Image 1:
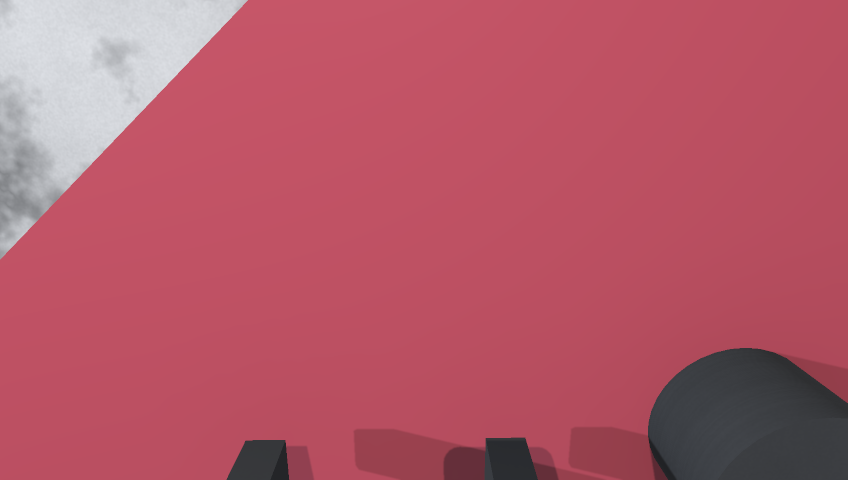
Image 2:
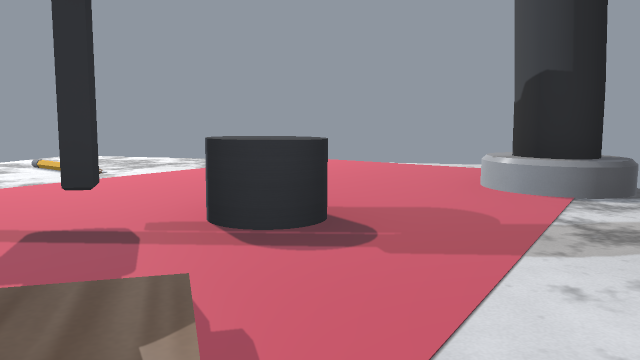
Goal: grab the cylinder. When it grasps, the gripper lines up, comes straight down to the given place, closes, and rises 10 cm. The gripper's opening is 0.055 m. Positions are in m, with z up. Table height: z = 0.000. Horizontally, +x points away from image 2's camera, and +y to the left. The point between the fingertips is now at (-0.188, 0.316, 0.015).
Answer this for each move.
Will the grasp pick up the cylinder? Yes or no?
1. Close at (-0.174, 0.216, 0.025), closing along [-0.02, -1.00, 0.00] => Yes
